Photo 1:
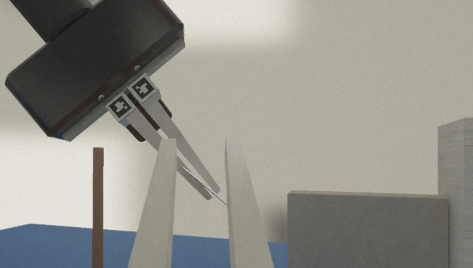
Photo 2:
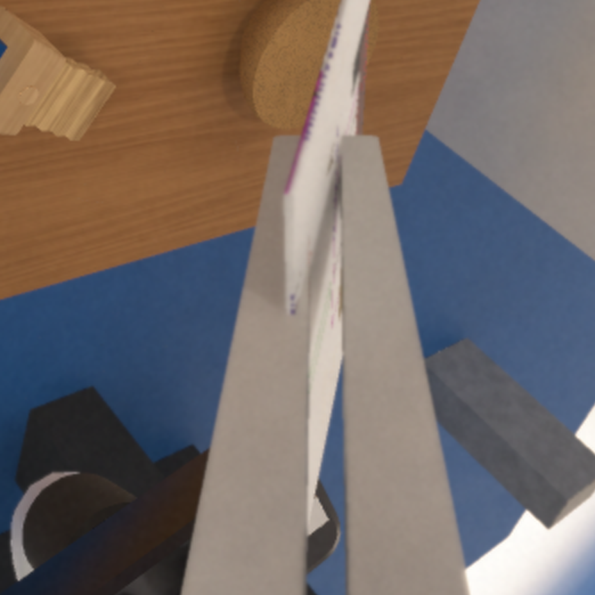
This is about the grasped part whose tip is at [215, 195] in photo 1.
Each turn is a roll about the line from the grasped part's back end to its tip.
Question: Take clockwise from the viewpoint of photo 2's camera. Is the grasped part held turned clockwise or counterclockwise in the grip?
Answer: clockwise
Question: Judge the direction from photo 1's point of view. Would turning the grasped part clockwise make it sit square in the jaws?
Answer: yes
